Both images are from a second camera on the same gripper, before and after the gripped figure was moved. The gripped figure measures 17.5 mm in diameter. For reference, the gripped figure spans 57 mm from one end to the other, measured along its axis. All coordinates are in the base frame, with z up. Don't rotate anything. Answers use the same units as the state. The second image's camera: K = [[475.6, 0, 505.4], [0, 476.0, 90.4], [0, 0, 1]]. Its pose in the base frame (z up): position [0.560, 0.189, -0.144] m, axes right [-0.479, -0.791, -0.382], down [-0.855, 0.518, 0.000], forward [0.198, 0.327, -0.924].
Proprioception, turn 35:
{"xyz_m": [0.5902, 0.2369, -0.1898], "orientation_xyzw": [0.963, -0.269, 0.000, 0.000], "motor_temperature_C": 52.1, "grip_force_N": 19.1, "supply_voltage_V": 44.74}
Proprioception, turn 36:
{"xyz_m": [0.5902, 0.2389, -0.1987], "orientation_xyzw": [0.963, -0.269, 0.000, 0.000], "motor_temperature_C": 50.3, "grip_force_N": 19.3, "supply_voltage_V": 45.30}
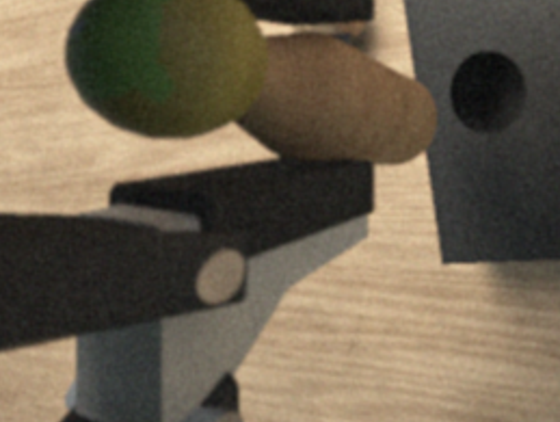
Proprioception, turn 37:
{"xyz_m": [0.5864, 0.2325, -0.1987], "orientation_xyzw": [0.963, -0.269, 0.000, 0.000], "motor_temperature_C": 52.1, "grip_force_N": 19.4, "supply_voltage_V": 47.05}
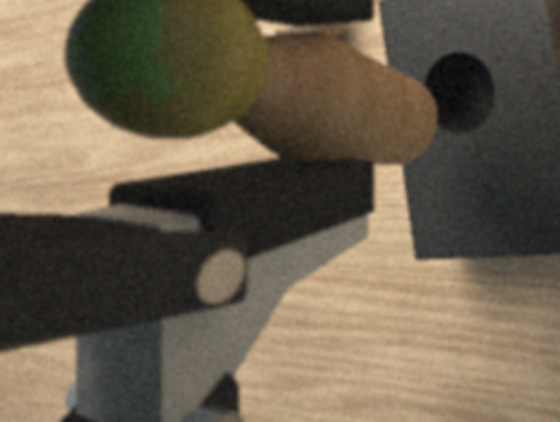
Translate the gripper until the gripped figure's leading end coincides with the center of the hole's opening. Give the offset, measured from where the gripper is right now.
[0.0035, -0.0046, -0.0216]
